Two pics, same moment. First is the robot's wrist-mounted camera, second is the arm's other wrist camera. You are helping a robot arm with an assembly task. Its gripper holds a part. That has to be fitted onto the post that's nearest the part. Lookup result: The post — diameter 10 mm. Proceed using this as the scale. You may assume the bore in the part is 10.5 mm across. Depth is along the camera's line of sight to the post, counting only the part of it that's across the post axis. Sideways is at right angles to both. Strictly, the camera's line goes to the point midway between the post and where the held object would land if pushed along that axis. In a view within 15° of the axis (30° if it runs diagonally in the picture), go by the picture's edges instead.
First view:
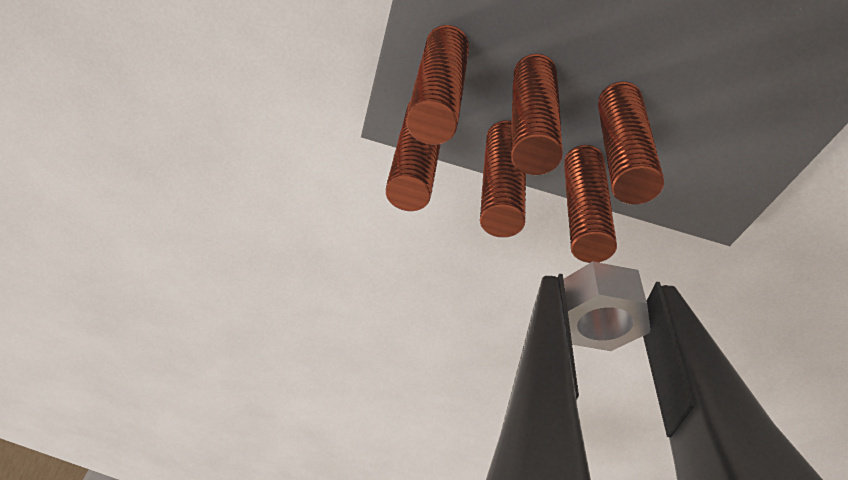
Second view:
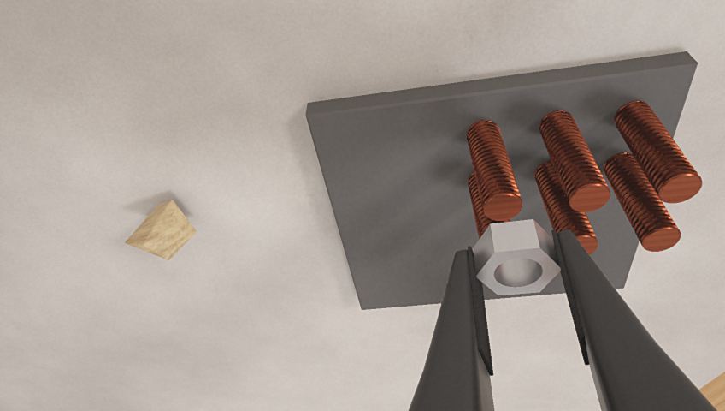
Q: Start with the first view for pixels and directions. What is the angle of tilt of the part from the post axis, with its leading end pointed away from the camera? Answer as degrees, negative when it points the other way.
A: -1.2
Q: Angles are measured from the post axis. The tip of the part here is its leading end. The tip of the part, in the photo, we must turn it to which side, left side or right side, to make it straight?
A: right
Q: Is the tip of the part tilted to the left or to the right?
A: The tip is tilted to the left.
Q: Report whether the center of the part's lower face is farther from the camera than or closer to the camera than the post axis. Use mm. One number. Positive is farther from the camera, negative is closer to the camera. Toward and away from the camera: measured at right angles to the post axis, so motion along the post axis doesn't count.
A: 0.0
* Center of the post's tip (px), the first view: (593, 248)
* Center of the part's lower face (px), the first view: (598, 290)
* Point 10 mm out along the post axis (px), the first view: (597, 283)
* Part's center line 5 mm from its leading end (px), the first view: (602, 310)
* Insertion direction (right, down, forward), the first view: [0.12, -0.70, 0.70]
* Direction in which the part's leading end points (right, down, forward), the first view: [0.07, -0.71, 0.70]
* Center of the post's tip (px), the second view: (503, 208)
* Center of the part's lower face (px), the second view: (512, 243)
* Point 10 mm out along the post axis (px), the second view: (511, 238)
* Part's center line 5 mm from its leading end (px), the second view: (515, 260)
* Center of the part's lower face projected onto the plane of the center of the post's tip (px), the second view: (503, 208)
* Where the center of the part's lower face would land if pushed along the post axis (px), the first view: (594, 248)
